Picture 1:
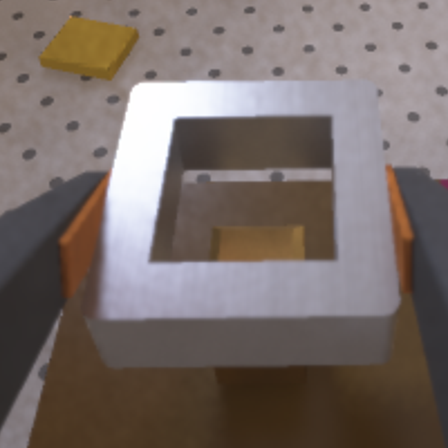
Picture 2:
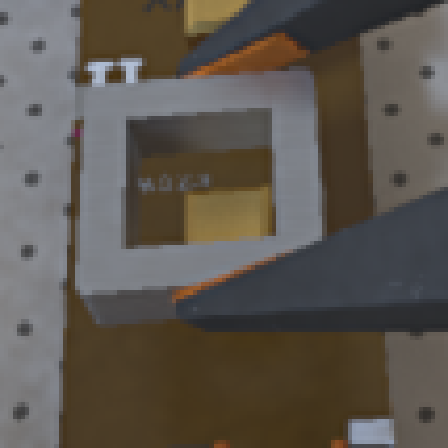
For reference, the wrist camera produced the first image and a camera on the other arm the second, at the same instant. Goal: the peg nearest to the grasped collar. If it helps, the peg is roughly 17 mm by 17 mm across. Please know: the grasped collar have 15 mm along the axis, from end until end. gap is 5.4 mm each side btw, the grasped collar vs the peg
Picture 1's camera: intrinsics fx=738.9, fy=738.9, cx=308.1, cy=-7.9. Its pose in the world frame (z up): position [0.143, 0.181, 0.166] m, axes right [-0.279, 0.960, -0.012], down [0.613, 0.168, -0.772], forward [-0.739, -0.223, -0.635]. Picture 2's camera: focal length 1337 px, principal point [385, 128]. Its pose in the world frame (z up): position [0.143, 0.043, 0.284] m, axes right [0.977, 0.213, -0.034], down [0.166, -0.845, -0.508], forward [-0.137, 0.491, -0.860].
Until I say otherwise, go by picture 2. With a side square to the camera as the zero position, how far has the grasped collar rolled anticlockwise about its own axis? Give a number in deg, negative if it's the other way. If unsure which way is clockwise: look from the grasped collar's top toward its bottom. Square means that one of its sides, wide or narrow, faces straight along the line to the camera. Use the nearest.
-15

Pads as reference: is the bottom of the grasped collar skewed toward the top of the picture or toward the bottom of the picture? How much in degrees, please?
0°
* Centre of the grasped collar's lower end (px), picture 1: [253, 235]
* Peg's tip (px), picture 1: [255, 262]
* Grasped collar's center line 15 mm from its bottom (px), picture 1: [248, 183]
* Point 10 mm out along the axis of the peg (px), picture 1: [251, 229]
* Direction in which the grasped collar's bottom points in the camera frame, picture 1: [0.01, 0.77, 0.64]
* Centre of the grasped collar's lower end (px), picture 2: [211, 212]
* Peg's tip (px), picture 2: [226, 221]
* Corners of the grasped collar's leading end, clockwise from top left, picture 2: [101, 125], [318, 107], [330, 307], [93, 327]
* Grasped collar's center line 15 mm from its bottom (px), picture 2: [199, 176]
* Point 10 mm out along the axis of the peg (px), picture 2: [219, 198]
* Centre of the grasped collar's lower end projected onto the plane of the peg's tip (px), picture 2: [214, 222]
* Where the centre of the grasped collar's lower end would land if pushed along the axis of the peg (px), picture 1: [255, 249]

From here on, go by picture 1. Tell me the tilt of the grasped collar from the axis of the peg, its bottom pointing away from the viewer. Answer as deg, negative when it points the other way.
0

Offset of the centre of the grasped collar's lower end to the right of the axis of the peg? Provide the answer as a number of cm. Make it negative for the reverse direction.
0.02

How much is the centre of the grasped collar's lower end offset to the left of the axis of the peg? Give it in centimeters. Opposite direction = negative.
-0.02
